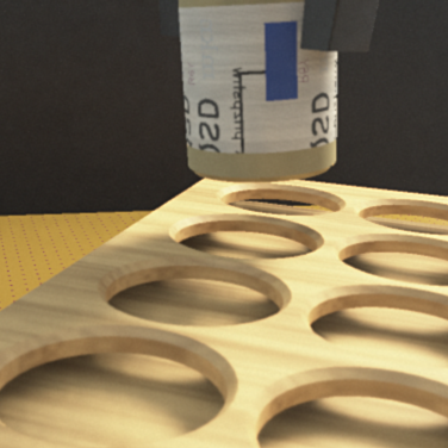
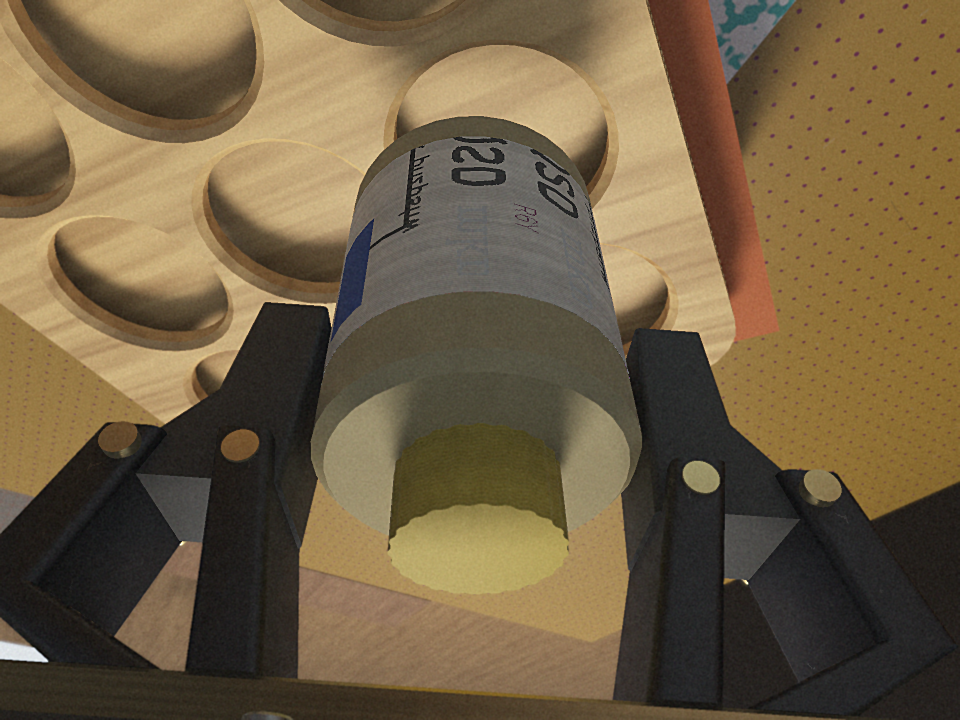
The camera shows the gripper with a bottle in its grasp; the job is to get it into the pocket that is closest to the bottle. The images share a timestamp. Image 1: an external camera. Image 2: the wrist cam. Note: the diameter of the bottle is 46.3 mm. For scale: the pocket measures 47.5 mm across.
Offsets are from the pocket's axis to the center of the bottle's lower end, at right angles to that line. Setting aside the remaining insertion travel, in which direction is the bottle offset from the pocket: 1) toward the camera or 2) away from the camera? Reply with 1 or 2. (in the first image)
1
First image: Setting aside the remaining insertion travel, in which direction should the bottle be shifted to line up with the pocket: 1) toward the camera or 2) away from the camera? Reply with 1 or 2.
2
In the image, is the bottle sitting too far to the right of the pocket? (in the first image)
Yes
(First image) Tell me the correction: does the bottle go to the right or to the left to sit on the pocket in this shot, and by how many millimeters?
To the left, 3.4 millimeters
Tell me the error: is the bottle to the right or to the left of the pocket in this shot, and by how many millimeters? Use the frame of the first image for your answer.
To the right, 3.4 millimeters
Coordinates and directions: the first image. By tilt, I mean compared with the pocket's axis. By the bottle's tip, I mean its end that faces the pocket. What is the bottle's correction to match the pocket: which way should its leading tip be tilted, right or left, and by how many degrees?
Left, 6 degrees
